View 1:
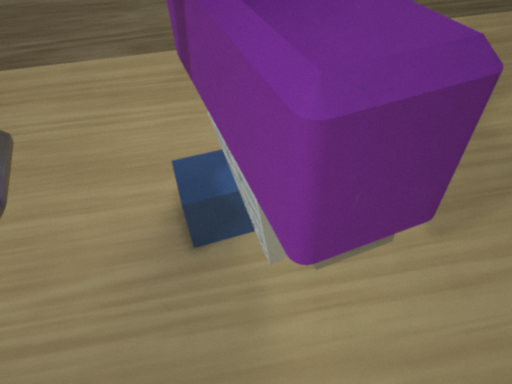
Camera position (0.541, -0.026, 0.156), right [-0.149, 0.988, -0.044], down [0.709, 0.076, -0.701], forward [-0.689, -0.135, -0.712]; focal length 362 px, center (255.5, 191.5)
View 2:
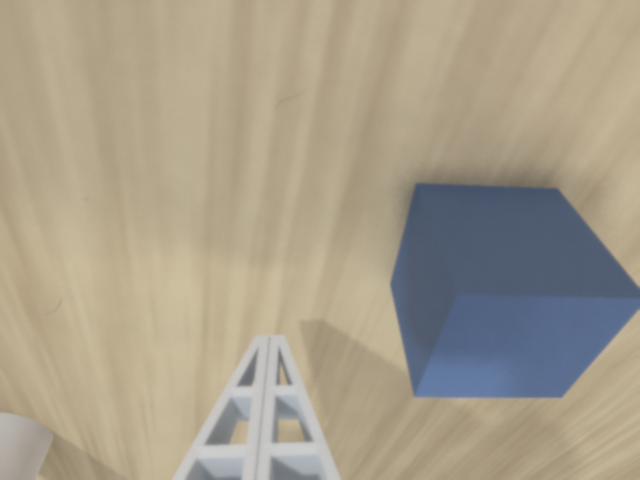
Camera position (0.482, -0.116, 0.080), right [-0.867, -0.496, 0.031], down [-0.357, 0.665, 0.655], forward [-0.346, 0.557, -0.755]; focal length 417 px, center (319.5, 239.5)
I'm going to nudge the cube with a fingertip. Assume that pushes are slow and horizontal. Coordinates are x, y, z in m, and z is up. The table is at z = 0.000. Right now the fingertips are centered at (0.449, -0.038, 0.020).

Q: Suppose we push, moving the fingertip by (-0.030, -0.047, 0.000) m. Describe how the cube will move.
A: It slides, and turns clockwise by about 25° (seen from above).

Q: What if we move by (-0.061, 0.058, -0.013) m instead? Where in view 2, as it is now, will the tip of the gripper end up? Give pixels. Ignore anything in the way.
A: (350, 434)

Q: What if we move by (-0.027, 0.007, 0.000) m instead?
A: (351, 383)

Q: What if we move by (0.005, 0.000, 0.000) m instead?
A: (253, 336)

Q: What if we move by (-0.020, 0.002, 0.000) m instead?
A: (337, 368)

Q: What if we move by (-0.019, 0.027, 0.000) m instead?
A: (288, 409)
